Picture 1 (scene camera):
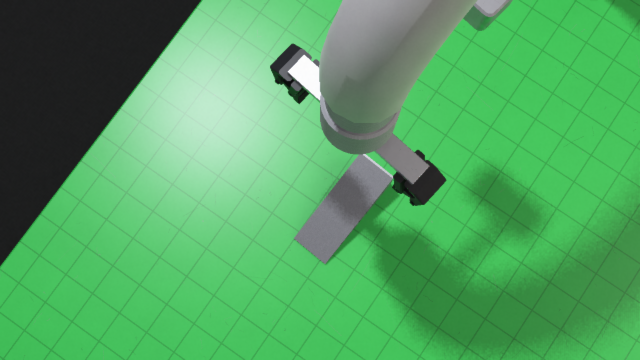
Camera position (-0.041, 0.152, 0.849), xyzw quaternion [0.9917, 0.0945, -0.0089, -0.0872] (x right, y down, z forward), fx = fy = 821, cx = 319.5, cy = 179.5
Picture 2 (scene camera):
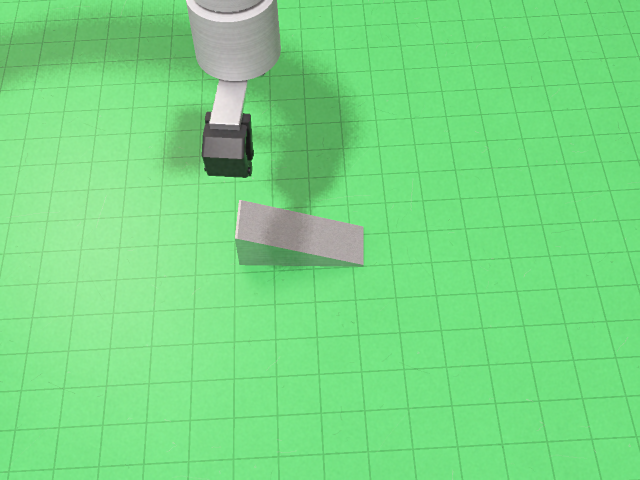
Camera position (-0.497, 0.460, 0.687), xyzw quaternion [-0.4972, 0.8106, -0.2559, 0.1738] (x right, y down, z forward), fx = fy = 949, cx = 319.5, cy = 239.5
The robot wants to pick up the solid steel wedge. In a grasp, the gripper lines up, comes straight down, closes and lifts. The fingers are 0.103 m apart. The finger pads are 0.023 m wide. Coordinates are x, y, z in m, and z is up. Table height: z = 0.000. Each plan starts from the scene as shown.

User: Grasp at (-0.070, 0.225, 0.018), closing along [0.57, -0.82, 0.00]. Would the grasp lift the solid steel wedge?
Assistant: No

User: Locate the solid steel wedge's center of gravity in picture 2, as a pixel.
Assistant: (283, 237)

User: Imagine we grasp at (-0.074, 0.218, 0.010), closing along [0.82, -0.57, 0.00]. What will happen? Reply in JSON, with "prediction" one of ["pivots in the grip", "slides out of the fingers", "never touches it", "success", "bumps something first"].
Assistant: {"prediction": "never touches it"}

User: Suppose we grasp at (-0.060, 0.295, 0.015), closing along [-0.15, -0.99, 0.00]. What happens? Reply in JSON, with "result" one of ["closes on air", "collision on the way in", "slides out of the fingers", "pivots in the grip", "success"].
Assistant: {"result": "slides out of the fingers"}

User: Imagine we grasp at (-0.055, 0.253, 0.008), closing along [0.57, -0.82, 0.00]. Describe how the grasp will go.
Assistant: It slips out of the fingers as they lift.

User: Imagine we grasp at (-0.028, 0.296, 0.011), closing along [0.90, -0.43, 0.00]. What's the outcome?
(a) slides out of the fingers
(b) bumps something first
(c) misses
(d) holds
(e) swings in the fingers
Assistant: d

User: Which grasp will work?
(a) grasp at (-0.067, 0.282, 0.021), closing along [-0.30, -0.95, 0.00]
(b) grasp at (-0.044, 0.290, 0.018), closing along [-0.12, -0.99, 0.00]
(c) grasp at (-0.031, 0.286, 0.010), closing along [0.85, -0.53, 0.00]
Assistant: (c)

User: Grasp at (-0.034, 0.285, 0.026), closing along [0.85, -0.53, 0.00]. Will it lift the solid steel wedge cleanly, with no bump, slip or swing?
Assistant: Yes

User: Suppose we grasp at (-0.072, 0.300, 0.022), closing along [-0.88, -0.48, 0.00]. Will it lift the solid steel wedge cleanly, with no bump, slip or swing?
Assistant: No.
